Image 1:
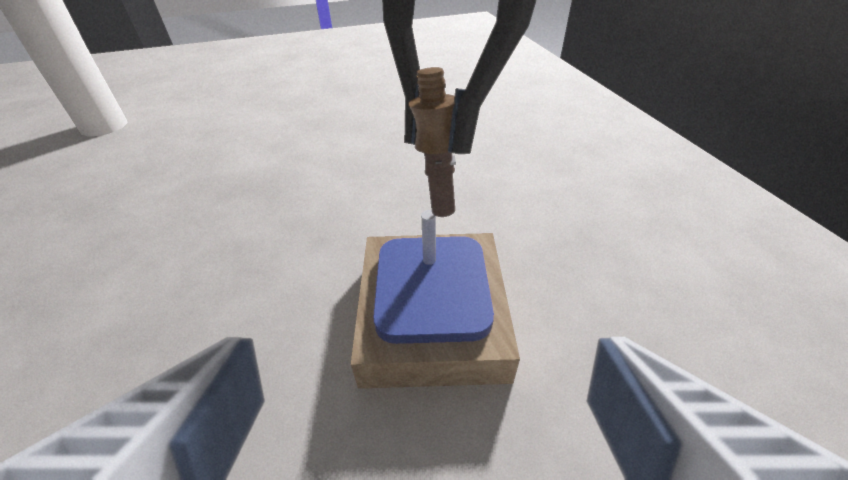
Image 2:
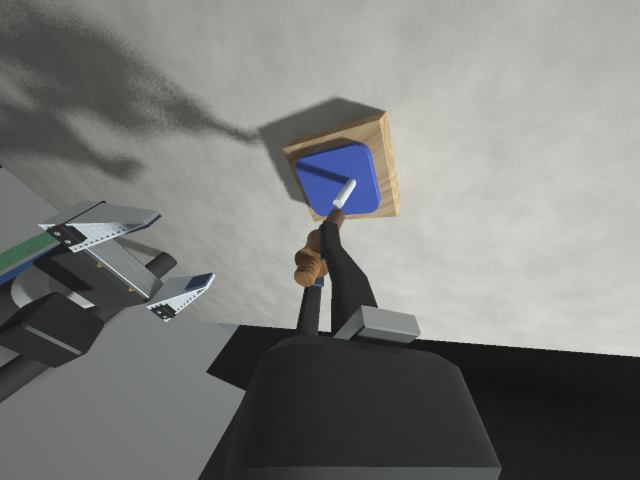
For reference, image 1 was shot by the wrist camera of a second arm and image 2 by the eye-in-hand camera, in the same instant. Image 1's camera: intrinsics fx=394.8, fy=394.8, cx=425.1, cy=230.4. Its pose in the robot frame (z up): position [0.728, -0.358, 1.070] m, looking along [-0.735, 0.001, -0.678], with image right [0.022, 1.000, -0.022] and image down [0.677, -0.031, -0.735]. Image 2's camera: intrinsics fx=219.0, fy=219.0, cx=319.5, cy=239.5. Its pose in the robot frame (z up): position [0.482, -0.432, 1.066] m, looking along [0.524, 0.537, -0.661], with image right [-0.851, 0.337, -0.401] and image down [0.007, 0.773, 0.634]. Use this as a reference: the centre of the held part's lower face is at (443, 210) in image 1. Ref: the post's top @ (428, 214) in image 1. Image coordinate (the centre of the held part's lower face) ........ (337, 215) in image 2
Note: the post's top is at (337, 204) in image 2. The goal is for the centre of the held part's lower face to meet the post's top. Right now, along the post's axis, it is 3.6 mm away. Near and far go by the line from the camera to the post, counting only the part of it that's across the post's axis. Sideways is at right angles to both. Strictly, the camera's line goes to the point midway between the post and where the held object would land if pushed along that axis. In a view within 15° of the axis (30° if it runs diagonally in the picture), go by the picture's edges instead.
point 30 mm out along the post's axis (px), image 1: (427, 169)
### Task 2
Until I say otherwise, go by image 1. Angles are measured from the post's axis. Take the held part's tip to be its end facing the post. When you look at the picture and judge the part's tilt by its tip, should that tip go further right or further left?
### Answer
The tip should go further left.
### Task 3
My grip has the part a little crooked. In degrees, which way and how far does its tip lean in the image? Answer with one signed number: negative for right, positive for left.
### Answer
-5°
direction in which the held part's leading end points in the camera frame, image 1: [0.11, 0.81, 0.58]
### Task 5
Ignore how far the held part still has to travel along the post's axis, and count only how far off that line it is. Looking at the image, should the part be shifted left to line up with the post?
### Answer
Yes
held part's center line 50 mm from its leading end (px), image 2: (317, 253)
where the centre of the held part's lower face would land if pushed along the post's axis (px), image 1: (443, 215)
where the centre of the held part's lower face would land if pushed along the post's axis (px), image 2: (338, 213)
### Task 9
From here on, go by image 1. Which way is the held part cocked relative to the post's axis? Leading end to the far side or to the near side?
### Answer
near side
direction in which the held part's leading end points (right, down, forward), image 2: [0.32, -0.56, 0.76]
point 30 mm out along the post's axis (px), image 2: (322, 226)
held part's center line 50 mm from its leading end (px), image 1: (435, 122)
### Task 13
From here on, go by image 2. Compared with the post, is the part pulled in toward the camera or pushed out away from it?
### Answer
Pushed out
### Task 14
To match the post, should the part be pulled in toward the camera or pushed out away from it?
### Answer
Pulled in
